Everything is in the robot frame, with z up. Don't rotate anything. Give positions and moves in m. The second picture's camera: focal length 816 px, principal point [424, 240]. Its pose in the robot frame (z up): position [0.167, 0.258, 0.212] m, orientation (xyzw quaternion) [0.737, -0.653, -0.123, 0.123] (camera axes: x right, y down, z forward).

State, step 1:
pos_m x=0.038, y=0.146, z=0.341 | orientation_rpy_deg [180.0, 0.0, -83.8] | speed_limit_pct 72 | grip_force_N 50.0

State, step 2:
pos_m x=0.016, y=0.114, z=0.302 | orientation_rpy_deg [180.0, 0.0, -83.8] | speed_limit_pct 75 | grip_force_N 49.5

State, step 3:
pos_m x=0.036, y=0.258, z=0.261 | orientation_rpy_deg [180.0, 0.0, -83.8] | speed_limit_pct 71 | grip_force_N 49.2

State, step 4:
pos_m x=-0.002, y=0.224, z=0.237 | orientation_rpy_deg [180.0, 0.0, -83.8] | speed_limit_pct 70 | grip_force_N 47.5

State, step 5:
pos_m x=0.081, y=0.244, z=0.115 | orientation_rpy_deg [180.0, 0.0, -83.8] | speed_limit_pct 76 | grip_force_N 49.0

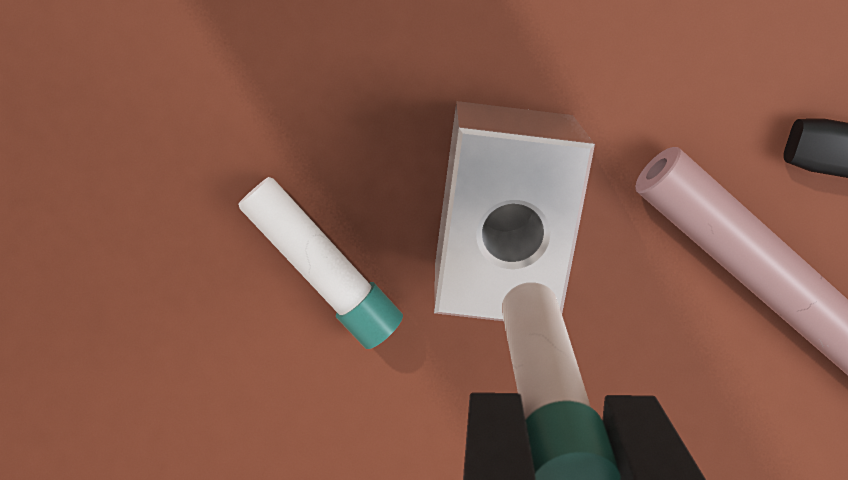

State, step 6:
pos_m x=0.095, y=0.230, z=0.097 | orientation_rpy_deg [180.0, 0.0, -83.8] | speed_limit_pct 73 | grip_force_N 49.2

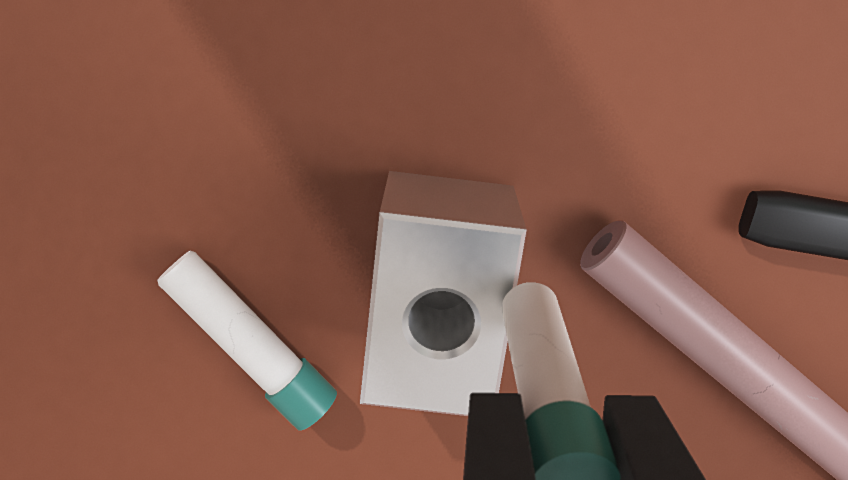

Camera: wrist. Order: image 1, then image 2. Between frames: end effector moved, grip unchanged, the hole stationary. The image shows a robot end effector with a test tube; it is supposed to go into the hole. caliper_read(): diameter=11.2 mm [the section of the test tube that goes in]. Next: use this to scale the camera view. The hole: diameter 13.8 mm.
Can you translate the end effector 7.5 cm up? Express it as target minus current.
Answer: x=0.000, y=0.000, z=0.075
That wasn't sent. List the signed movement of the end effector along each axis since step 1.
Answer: x=0.057, y=0.084, z=-0.244
